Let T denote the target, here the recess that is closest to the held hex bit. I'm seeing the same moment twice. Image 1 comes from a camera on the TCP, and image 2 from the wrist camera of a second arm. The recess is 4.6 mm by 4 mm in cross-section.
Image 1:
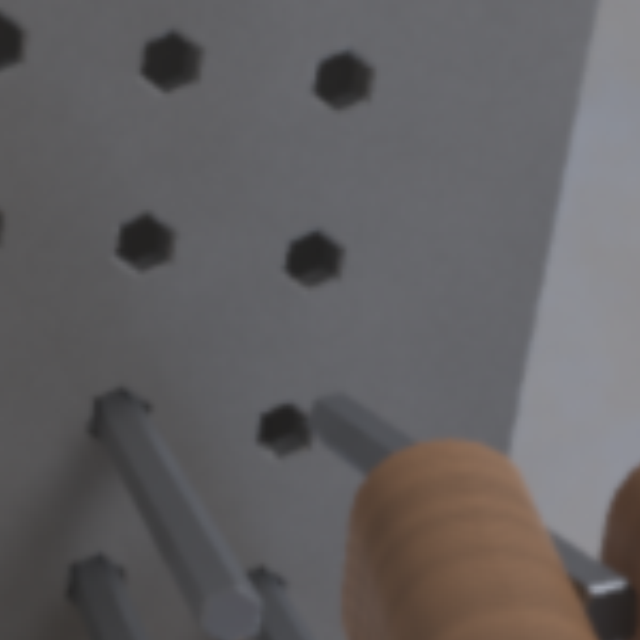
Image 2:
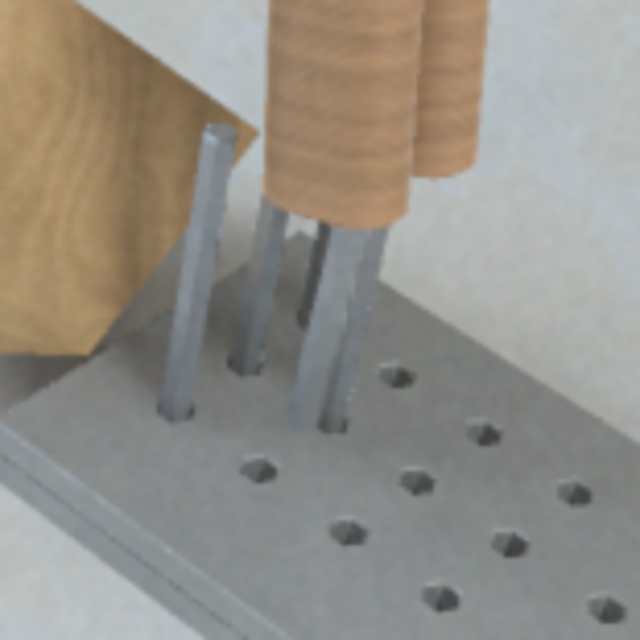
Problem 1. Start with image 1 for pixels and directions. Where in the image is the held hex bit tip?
[330, 417]
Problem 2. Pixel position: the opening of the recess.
[284, 432]
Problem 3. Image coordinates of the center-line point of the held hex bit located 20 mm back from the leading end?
[432, 489]
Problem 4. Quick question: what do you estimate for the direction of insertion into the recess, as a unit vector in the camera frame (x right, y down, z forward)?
[-0.09, -0.29, 0.95]
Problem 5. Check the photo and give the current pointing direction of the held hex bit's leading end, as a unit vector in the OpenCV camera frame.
[-0.15, -0.23, 0.96]
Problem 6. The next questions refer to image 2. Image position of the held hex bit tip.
[302, 421]
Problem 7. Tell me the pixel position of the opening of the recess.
[260, 468]
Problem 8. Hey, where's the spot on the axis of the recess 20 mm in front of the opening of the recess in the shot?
[286, 339]
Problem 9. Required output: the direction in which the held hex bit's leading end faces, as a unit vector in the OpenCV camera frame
[-0.07, 0.64, 0.77]
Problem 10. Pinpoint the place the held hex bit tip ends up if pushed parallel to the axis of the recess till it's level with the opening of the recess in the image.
[287, 489]
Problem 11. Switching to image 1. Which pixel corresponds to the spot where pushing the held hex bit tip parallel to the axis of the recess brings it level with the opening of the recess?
[295, 377]
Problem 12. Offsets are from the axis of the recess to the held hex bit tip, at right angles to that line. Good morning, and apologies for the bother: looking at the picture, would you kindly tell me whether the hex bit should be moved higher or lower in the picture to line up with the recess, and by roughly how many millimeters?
Lower, by 4.4 mm
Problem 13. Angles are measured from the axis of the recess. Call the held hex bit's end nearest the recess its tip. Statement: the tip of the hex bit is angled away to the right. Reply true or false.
false
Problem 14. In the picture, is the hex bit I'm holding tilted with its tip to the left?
Yes
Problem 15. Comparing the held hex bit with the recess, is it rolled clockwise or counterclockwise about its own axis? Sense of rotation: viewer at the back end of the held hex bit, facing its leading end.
Clockwise
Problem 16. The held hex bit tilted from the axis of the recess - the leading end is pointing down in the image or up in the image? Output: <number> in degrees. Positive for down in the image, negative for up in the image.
3
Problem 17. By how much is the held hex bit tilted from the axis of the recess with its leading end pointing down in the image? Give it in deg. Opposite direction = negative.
3
